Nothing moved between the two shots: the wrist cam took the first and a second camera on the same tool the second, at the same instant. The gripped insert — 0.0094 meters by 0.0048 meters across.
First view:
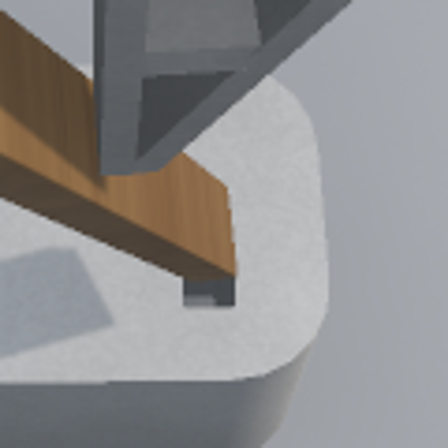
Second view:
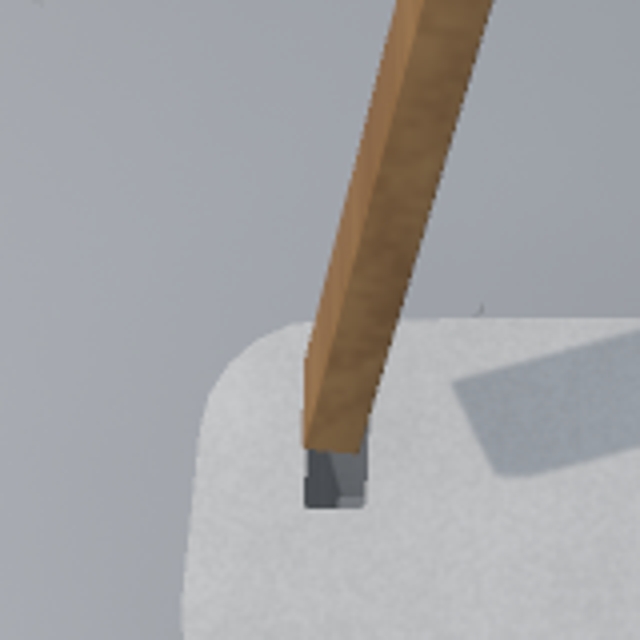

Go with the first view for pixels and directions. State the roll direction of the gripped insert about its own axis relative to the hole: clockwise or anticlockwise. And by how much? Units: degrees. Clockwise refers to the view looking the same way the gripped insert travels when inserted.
anticlockwise, 2°
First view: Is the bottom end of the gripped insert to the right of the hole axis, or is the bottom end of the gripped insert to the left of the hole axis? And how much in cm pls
left, 0.04 cm
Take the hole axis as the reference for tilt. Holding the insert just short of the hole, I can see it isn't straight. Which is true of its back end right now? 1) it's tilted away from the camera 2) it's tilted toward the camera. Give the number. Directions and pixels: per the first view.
2
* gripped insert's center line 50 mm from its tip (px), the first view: (81, 157)
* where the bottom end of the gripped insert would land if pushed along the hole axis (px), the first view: (203, 267)
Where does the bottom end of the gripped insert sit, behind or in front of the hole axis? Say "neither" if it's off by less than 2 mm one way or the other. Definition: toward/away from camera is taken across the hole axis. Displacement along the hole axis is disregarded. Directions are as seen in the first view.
neither
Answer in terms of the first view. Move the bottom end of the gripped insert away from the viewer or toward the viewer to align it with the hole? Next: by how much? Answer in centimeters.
away, 0.05 cm
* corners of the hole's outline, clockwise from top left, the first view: (179, 220), (230, 219), (236, 307), (183, 308)
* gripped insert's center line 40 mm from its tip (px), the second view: (427, 55)
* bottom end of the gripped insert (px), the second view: (331, 406)
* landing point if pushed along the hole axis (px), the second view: (342, 448)
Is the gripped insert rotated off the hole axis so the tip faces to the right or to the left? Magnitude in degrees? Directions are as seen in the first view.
right, 12°
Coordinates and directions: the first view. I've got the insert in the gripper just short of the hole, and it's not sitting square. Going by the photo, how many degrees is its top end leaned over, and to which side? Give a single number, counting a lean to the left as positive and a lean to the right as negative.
12°
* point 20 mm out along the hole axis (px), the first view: (221, 185)
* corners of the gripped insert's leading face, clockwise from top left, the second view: (304, 359), (358, 365), (359, 454), (302, 448)
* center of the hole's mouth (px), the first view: (207, 263)
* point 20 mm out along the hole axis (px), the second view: (309, 355)
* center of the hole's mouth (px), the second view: (337, 453)
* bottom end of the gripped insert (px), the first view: (209, 234)
